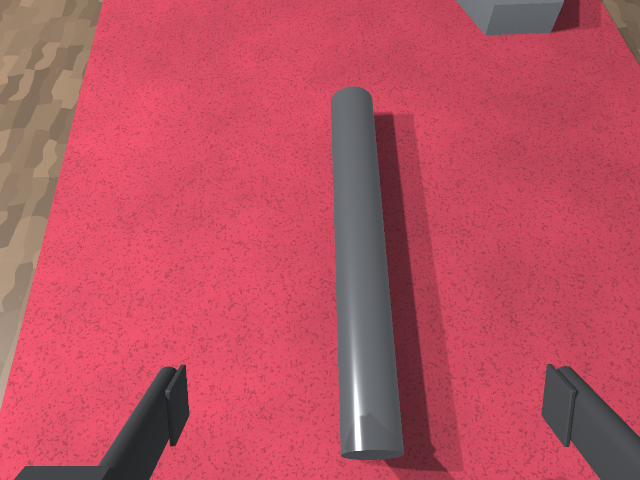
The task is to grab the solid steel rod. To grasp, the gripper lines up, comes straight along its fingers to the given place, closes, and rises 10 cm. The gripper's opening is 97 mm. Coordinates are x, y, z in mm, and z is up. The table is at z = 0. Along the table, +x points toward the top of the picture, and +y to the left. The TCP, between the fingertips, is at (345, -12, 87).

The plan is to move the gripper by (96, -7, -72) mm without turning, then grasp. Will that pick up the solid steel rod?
Yes

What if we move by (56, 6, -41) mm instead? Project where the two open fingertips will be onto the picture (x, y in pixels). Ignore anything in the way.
(214, 277) and (458, 276)
